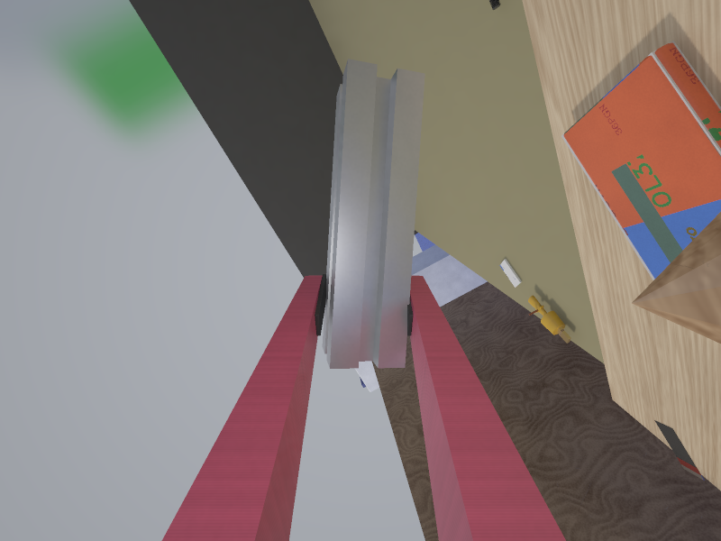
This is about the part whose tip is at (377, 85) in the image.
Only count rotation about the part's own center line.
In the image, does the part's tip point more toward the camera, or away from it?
Away
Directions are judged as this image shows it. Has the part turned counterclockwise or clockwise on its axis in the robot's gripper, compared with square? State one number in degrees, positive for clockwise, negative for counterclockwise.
12
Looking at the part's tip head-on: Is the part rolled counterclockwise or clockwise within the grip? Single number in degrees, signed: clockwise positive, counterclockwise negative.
-12
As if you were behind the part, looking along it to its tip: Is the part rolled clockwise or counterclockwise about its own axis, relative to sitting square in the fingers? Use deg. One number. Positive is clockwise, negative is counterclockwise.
12
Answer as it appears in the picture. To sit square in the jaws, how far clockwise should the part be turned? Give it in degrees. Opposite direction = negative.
-12
